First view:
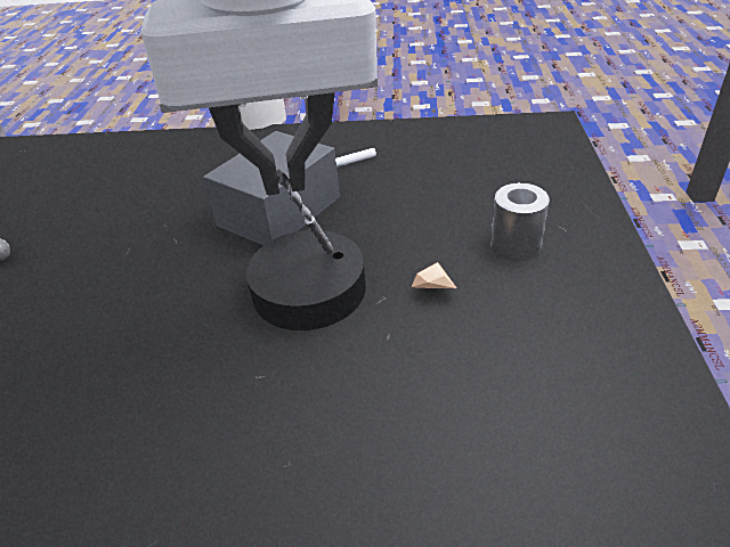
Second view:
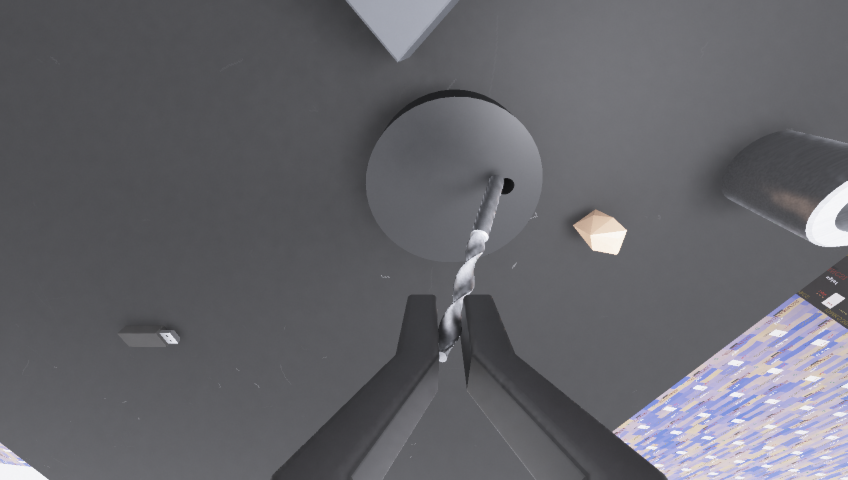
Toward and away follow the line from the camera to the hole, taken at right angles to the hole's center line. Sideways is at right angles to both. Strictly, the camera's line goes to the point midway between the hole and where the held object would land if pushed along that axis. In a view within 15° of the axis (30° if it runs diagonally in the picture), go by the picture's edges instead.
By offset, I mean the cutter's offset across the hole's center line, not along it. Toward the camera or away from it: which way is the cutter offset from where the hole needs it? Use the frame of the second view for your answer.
Toward

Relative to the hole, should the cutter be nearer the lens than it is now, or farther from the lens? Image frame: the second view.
Farther

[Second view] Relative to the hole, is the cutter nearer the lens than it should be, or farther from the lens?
Nearer

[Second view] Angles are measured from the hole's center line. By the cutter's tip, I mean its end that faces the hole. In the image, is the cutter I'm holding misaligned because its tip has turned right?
Yes

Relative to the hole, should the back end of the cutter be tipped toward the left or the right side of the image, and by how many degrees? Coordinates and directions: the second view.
Toward the right side, 22 degrees

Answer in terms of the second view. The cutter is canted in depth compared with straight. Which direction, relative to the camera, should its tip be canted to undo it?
Away from the camera

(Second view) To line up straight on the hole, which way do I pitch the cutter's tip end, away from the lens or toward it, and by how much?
Away from the lens, 2°

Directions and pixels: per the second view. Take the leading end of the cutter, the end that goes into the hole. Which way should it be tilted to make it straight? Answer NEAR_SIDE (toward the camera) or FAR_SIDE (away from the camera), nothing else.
FAR_SIDE

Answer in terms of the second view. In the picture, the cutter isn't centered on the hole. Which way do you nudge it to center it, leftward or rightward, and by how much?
Rightward, 2 mm

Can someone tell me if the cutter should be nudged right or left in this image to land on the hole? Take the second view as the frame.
It should be nudged right.

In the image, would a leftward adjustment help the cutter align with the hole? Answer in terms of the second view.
No
